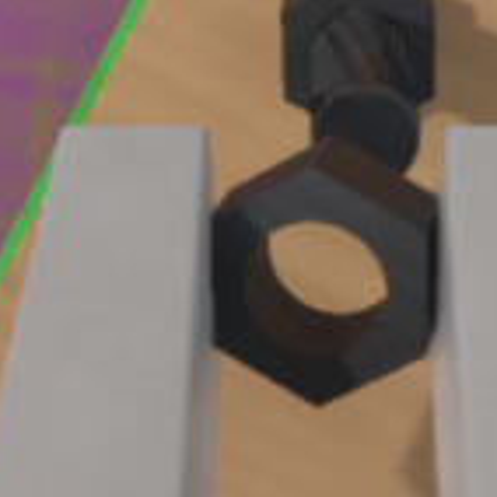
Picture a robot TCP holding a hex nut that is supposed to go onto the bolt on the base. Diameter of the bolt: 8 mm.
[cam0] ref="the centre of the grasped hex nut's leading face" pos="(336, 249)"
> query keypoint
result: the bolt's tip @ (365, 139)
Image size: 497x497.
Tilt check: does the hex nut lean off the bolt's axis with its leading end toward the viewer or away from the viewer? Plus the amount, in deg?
0°
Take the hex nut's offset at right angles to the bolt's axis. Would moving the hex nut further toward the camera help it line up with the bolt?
Yes
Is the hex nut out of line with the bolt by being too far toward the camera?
No
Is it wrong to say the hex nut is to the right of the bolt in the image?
Yes
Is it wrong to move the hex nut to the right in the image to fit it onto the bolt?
No
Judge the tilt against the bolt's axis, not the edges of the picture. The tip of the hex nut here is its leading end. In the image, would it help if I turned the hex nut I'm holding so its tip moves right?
No
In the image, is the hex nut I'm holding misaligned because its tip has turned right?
Yes
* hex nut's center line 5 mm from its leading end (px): (320, 279)
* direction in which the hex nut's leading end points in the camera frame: [0.19, -0.33, 0.93]
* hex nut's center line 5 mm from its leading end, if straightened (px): (336, 279)
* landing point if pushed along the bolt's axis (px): (334, 168)
